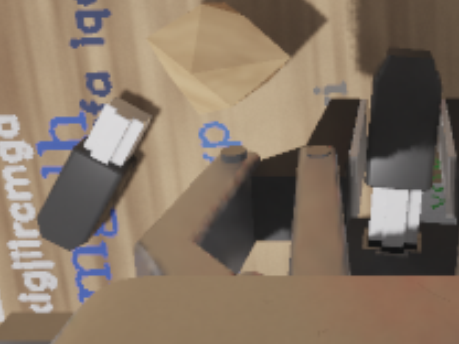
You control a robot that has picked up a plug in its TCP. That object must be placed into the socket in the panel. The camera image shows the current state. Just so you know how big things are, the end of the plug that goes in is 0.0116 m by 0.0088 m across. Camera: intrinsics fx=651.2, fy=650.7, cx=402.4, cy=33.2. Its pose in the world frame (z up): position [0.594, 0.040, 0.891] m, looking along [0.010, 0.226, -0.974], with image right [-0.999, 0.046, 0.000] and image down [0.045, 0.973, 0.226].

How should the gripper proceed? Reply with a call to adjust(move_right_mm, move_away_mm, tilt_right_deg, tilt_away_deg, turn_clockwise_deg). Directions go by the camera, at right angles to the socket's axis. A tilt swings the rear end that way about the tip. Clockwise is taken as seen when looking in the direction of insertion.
adjust(0.0, 0.2, -1, 0, 0)

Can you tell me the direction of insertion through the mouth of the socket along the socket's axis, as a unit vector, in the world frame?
[0.12, 0.99, 0.00]

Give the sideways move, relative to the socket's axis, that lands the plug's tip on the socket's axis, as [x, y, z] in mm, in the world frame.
[0.0, 0.0, -0.2]
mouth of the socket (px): (392, 240)
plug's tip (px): (392, 235)
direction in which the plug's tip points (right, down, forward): [-0.09, 0.97, 0.23]
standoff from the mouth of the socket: 1.5 mm
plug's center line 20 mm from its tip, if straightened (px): (399, 159)
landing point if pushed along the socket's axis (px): (392, 240)
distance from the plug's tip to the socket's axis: 0.2 mm
